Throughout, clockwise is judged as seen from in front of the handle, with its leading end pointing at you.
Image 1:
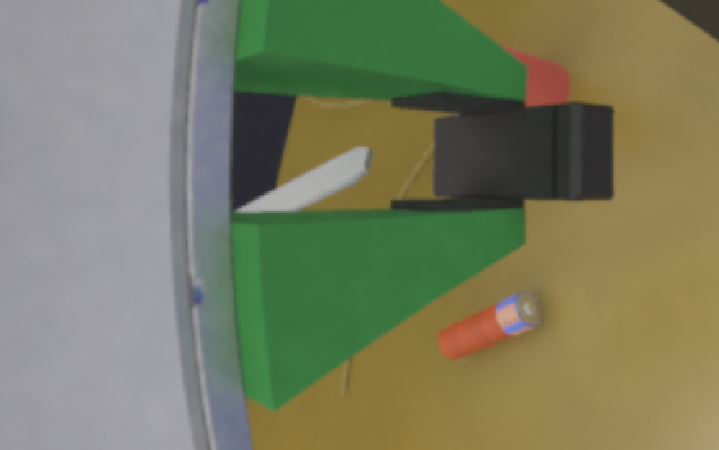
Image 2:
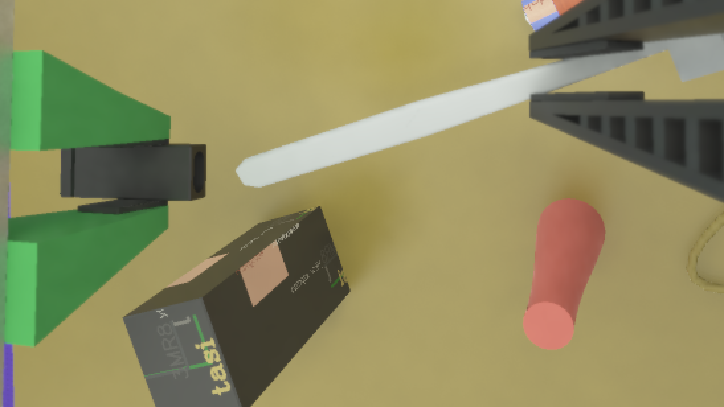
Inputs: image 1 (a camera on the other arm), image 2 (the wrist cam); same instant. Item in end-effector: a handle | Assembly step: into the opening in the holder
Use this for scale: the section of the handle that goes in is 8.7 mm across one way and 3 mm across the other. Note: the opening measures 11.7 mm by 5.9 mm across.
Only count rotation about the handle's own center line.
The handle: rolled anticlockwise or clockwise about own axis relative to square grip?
Clockwise
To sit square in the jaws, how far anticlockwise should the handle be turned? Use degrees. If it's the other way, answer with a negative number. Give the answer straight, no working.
29.4
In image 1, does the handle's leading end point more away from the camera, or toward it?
Toward
